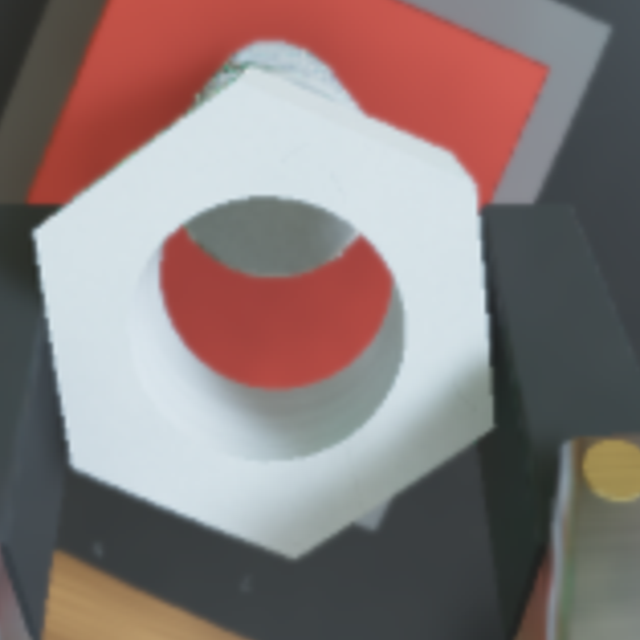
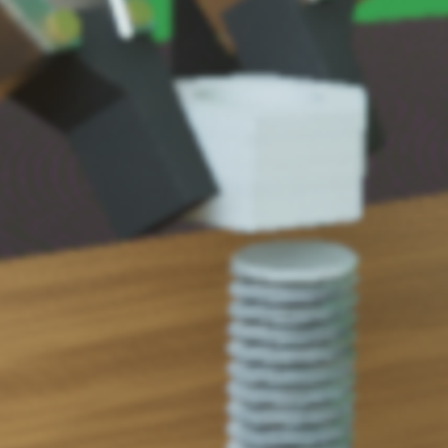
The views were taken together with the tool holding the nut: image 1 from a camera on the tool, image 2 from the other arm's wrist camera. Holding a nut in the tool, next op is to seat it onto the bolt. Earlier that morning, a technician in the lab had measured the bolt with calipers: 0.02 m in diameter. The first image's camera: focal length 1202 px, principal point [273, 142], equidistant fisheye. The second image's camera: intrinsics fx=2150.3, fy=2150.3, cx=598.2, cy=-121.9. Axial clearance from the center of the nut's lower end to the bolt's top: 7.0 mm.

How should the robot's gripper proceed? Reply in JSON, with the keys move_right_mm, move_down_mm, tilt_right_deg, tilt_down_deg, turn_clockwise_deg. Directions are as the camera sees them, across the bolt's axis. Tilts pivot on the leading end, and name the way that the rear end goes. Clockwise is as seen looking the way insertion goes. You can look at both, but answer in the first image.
{"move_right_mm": -0.2, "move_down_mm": -7.8, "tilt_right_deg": 2, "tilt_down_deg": 0, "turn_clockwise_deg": 0}
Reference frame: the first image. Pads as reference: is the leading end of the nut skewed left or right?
right
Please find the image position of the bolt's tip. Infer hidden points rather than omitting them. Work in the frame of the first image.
[273, 177]
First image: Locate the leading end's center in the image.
[275, 278]
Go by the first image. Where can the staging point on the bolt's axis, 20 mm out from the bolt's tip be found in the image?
[273, 217]
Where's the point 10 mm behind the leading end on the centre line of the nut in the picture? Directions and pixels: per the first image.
[270, 308]
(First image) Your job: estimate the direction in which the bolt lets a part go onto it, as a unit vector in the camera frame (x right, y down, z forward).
[0.00, -0.12, 0.99]
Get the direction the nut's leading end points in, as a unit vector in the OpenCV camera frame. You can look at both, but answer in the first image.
[0.04, -0.12, 0.99]
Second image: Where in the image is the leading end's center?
[255, 204]
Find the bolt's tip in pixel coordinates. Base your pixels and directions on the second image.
[294, 255]
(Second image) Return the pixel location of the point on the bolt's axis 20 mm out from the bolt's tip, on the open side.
[297, 128]
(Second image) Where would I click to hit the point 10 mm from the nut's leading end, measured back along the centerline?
[257, 140]
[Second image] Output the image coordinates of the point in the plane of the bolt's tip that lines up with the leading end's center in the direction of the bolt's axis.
[254, 247]
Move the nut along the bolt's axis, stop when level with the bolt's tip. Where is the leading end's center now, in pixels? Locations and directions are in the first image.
[275, 260]
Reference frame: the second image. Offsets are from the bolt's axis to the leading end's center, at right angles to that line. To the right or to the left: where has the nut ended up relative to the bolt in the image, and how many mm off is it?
To the left, 6.2 mm
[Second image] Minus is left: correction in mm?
6.2 mm
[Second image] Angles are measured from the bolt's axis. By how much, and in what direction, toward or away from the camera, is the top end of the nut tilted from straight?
2° away from the camera
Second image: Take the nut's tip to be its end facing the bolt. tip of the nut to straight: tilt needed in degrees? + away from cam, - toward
+2°
